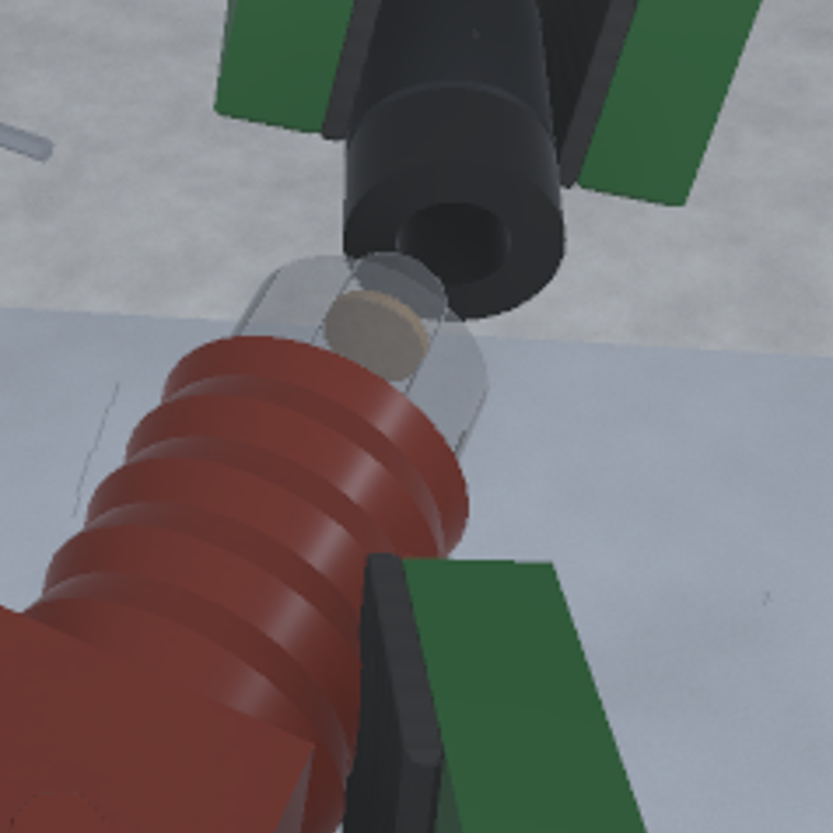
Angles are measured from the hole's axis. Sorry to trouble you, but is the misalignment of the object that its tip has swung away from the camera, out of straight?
Yes
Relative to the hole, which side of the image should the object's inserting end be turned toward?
Left
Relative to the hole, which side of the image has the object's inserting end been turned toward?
Right
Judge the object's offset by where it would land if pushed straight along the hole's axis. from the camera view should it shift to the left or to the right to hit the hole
to the right
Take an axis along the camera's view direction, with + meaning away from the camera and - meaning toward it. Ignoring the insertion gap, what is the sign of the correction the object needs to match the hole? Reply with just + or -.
-
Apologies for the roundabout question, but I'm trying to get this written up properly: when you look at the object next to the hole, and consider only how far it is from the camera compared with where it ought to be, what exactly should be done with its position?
Move it closer to the camera
